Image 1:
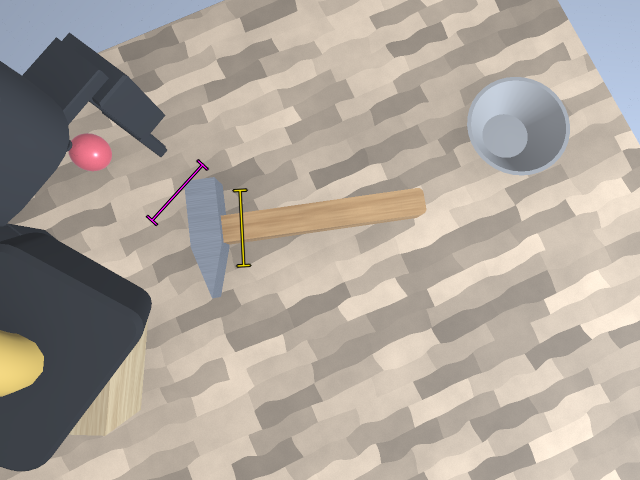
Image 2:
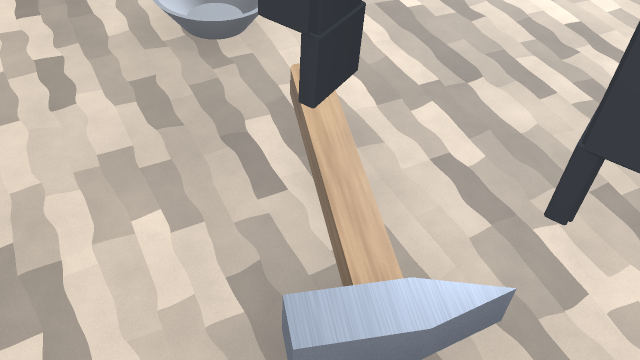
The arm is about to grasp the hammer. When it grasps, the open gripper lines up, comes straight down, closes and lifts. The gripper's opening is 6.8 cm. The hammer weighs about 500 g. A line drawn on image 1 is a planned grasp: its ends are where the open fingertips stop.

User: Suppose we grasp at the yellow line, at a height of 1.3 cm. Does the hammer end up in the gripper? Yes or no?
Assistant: Yes
